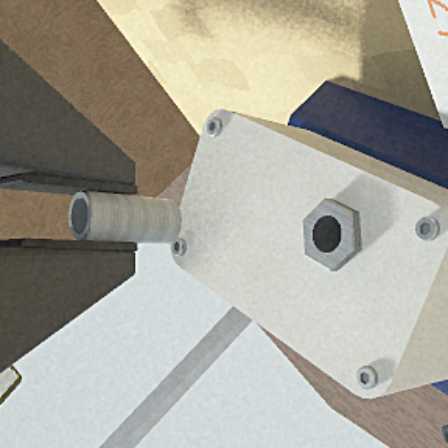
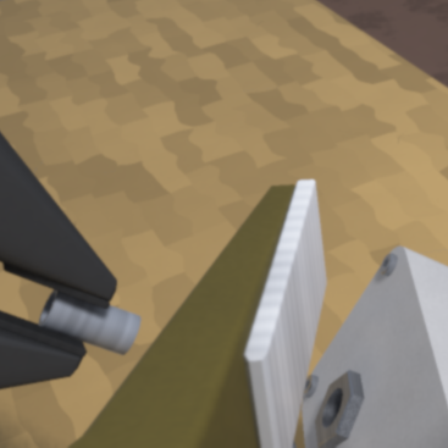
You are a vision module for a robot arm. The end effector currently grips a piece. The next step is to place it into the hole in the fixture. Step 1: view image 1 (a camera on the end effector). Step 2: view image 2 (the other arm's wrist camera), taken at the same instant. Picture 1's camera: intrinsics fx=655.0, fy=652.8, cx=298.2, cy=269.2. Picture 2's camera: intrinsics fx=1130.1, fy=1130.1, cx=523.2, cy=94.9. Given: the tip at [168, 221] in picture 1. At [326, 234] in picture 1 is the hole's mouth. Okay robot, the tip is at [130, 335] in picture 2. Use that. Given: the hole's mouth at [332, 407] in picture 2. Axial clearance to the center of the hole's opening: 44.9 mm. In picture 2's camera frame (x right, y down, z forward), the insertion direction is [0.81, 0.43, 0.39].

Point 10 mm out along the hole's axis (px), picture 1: [298, 232]
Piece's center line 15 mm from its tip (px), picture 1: [89, 216]
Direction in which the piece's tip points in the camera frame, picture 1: [0.71, 0.01, 0.70]
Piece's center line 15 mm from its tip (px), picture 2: [56, 309]
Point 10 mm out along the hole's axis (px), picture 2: [290, 392]
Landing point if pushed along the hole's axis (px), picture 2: [331, 408]
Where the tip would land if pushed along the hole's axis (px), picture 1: [326, 233]
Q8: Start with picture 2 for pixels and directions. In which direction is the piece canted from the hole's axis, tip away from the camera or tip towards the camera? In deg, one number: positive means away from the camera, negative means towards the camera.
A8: 4
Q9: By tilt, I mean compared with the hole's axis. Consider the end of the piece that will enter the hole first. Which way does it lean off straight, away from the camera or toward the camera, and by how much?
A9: Away from the camera, 4°
